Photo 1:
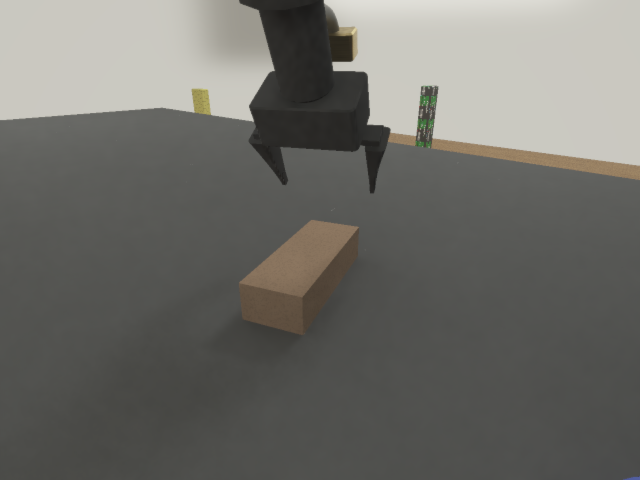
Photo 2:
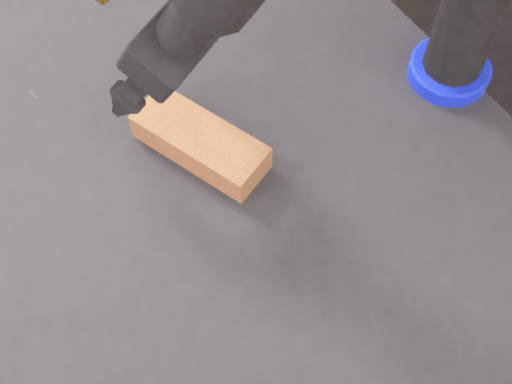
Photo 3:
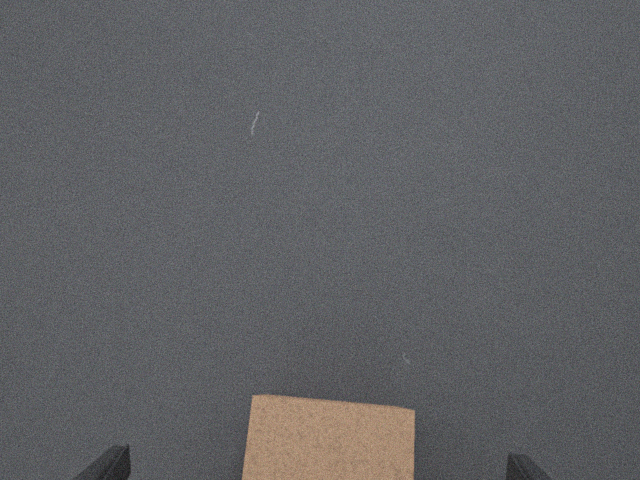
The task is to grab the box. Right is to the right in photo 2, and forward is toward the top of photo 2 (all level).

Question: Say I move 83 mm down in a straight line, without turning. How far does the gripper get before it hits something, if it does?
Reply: About 76 mm
